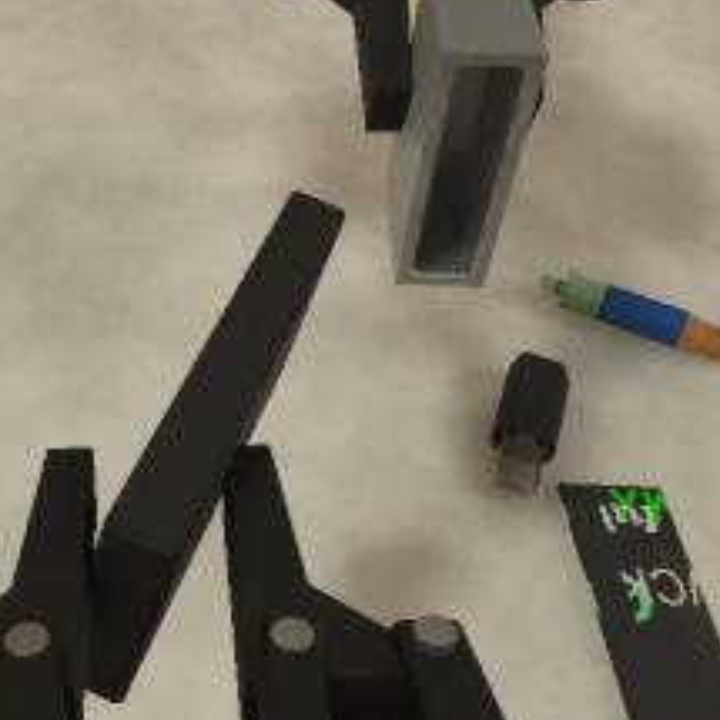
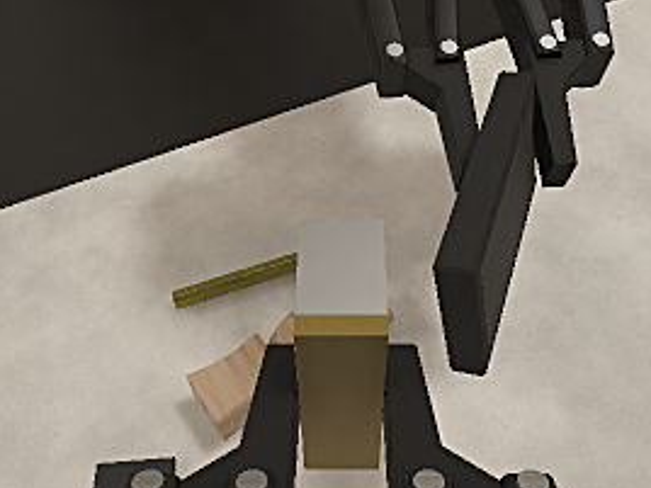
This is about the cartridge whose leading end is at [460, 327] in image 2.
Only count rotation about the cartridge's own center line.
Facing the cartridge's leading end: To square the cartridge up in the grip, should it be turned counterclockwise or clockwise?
clockwise
